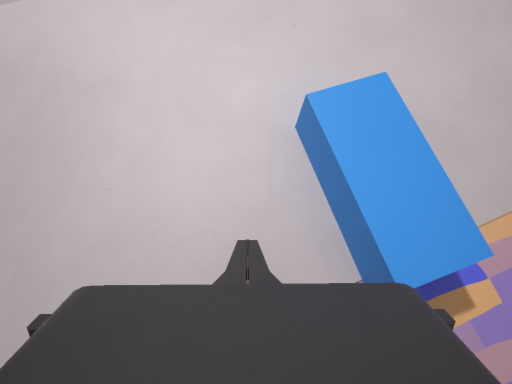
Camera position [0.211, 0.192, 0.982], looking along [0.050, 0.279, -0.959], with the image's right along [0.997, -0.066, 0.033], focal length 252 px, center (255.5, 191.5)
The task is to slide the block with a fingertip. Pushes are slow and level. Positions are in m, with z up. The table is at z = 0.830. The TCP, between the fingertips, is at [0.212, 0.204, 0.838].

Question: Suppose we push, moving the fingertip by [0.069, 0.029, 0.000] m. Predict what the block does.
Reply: It slides along with almost no turn.

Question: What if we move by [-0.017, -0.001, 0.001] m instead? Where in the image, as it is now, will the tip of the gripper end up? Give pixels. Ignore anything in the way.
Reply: [216, 248]

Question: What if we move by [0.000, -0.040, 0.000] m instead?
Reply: [251, 323]
